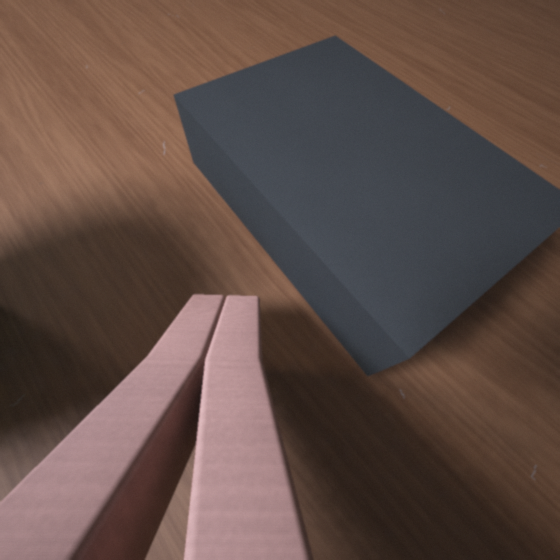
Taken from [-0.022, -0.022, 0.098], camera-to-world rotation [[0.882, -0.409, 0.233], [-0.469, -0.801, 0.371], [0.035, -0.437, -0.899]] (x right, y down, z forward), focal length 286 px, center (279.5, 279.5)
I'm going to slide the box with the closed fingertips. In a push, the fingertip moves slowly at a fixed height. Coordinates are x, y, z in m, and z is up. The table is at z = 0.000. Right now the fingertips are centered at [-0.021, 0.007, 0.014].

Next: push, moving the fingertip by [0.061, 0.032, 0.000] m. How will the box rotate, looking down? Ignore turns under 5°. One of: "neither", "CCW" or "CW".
neither
